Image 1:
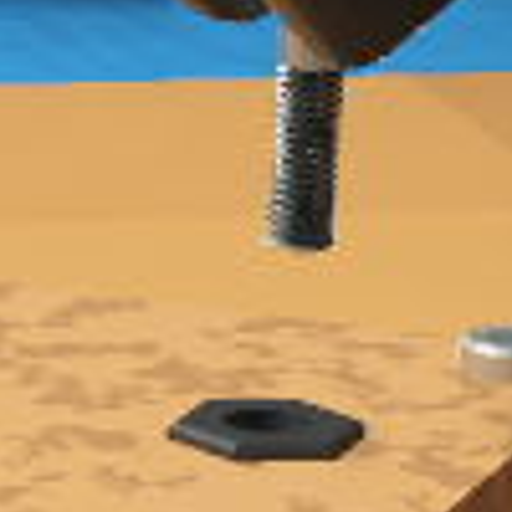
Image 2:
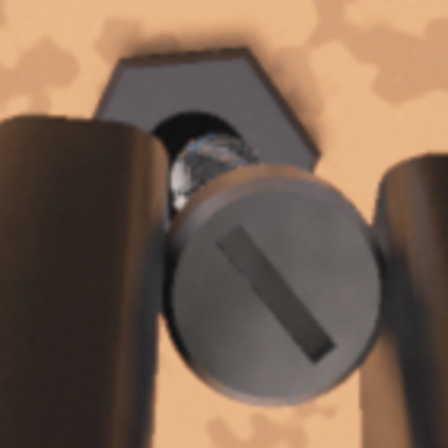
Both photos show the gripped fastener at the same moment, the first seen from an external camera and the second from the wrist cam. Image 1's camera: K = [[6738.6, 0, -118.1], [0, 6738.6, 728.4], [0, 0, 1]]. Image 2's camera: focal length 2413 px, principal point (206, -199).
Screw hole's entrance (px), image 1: (267, 420)
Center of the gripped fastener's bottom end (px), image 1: (298, 243)
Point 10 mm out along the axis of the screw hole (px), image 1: (275, 254)
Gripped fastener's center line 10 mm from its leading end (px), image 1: (310, 77)
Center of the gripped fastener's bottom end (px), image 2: (217, 181)
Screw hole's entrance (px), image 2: (193, 168)
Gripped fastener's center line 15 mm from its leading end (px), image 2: (256, 254)
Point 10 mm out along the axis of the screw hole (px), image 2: (199, 205)
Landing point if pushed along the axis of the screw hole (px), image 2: (209, 144)
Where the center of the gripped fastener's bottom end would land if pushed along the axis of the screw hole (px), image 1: (289, 421)

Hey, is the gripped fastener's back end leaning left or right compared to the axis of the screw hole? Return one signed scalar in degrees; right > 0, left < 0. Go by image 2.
+3

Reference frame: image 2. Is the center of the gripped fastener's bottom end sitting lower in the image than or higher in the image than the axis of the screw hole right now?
Higher

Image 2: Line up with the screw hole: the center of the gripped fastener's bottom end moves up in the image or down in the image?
Down

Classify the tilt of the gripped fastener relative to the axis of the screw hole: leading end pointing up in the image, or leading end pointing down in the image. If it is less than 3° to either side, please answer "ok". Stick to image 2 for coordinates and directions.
ok

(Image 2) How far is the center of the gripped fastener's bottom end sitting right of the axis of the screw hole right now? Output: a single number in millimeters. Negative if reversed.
+0.7

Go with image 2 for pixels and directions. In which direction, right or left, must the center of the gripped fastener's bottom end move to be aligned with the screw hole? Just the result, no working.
Left

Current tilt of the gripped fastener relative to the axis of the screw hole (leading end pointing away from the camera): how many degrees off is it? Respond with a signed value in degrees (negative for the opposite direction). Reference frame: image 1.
+3

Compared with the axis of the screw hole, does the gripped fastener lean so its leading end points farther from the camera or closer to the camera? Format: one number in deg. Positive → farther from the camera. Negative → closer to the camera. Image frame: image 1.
+3
